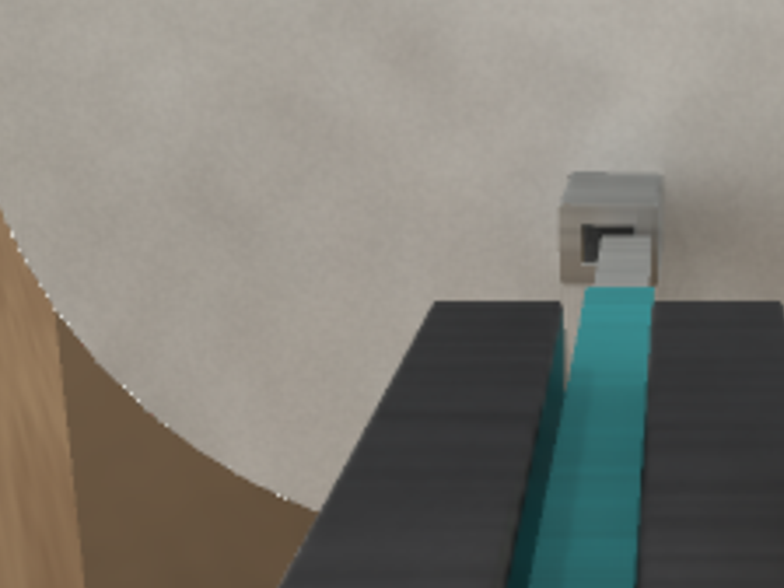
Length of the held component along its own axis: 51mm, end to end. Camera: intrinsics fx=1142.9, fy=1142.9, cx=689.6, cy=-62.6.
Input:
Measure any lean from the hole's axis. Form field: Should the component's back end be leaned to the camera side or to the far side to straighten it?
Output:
The back end should be leaned 1.7° to the camera side.

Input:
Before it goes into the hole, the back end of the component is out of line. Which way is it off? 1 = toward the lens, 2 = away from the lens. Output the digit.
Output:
2

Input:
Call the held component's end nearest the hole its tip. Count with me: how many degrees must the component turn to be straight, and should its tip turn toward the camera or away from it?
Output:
1.7 degrees, away from the camera.

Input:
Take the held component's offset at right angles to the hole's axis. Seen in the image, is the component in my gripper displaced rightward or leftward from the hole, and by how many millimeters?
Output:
Rightward, 1.7 mm

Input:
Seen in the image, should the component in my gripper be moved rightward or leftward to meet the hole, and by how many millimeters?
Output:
Leftward, 1.7 mm

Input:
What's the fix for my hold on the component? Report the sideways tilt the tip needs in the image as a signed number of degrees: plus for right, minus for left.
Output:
2.4°

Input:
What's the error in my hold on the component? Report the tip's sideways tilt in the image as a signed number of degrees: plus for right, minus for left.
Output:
-2.4°
